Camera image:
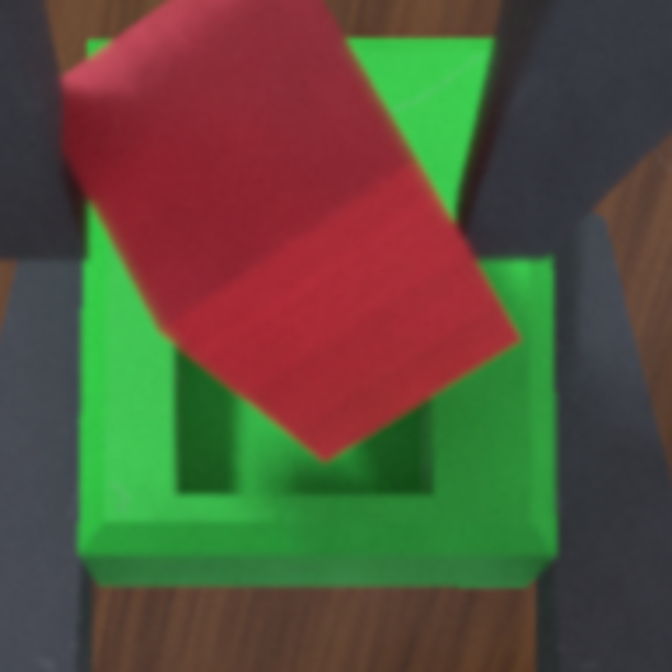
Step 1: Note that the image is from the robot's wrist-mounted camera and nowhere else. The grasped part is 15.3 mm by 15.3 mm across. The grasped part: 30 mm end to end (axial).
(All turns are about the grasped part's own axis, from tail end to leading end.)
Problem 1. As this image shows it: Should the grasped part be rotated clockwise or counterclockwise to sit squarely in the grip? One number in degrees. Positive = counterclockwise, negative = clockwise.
-28
